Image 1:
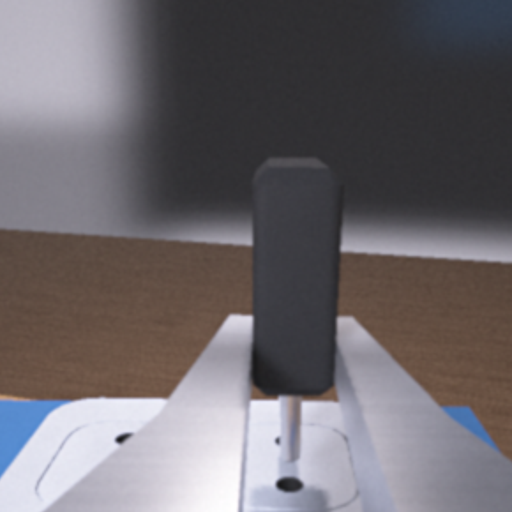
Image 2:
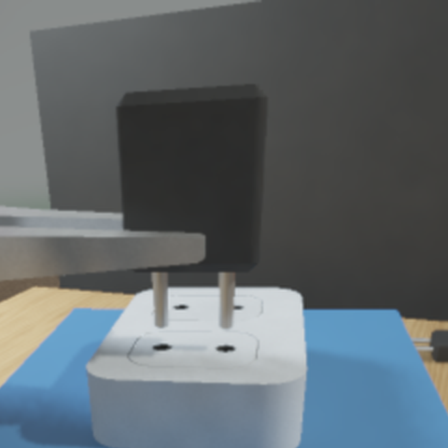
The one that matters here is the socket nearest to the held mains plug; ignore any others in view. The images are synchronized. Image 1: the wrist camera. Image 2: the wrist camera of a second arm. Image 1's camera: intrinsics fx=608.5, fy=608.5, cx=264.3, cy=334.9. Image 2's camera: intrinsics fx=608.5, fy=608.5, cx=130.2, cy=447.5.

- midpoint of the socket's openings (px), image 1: (288, 461)
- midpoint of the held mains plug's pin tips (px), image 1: (288, 436)
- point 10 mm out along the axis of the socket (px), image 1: (289, 422)
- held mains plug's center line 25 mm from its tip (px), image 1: (291, 333)
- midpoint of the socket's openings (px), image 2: (193, 347)
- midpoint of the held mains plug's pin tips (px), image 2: (193, 327)
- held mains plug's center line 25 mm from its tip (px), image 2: (193, 238)
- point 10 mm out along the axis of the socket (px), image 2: (193, 315)
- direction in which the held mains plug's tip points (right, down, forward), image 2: [0.06, 0.87, 0.50]
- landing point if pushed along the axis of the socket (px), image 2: (193, 347)
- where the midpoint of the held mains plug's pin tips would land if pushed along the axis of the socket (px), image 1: (288, 461)
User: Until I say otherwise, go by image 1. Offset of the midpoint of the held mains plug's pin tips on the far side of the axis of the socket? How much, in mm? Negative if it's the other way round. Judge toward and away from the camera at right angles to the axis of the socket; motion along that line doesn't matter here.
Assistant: 0.0
